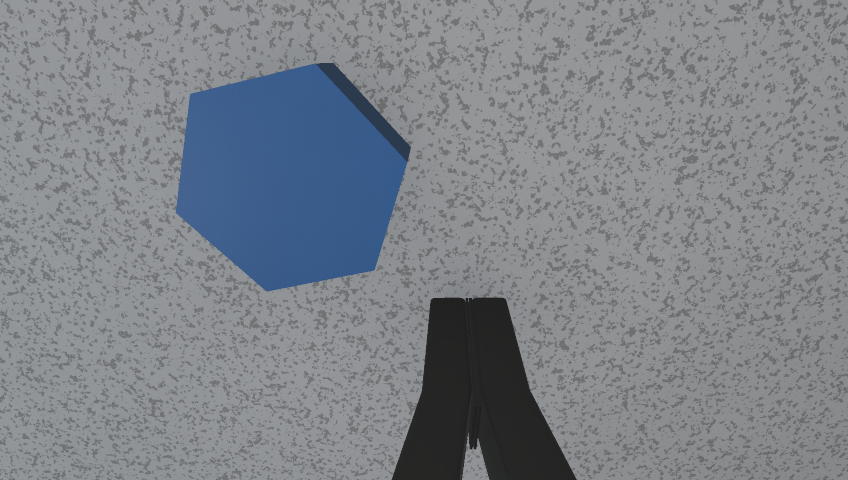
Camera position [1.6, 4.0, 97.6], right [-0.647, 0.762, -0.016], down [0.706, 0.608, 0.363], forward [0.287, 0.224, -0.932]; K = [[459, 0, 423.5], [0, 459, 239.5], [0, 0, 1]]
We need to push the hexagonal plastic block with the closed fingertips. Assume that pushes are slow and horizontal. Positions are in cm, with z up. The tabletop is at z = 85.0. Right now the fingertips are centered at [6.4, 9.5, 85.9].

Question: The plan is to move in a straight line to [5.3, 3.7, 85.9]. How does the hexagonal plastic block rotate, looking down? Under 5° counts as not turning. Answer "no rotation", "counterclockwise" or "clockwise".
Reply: counterclockwise
